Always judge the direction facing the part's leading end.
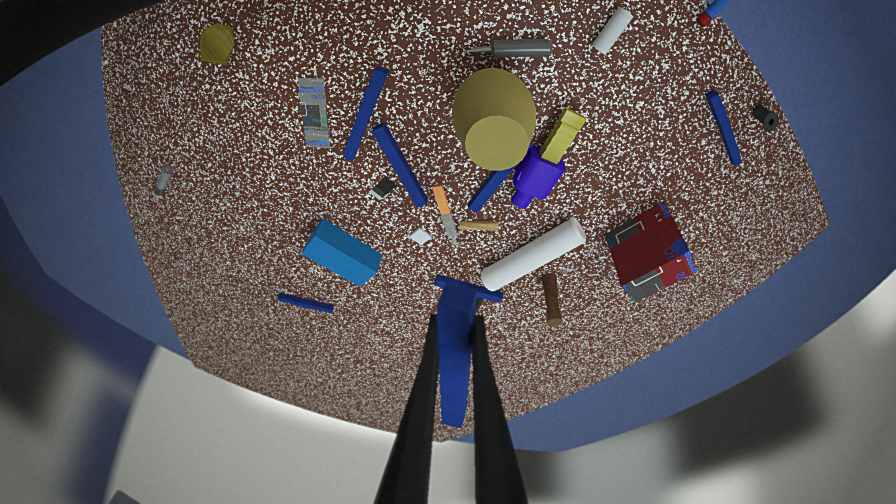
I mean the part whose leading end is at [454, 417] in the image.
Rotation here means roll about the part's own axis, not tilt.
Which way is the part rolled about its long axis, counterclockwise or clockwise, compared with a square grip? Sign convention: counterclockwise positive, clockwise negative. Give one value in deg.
+14
